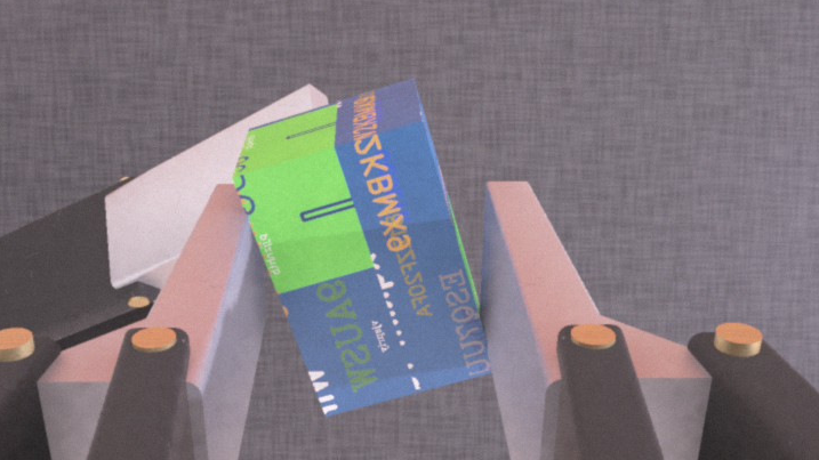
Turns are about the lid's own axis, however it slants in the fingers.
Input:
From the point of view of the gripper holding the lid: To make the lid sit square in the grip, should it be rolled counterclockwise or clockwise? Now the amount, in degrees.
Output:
clockwise, 16.7°
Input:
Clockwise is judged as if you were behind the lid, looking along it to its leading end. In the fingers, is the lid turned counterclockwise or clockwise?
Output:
counterclockwise
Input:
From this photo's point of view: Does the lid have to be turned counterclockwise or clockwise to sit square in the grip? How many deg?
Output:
clockwise, 16.7°
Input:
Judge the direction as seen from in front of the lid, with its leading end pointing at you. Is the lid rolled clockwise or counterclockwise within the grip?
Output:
clockwise
